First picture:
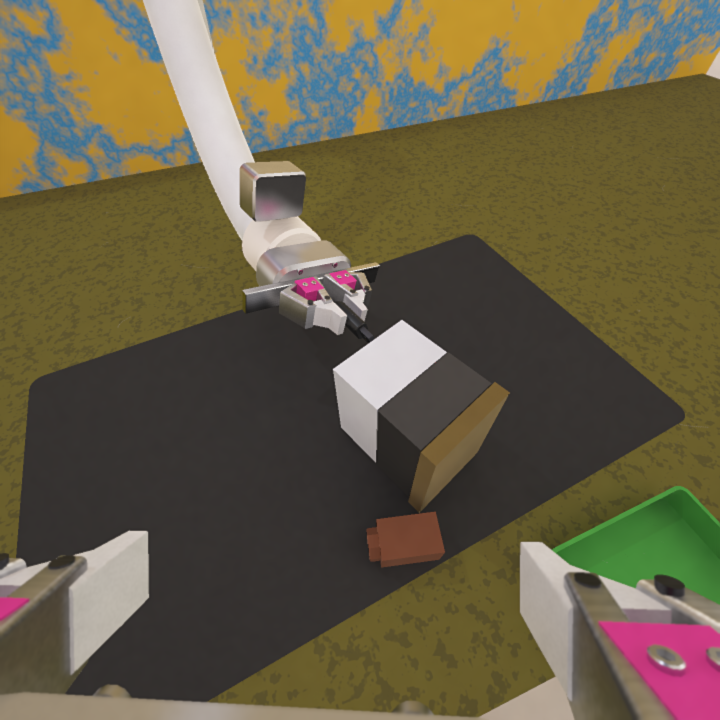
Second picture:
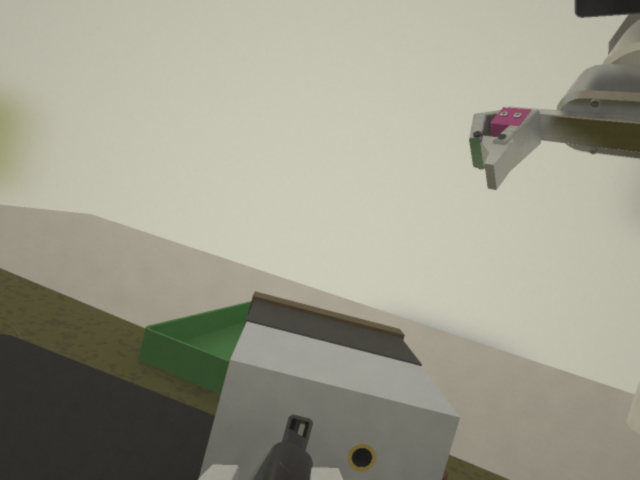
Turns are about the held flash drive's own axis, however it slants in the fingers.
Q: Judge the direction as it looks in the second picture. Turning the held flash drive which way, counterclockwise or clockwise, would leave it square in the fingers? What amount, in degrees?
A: 30.8° counterclockwise
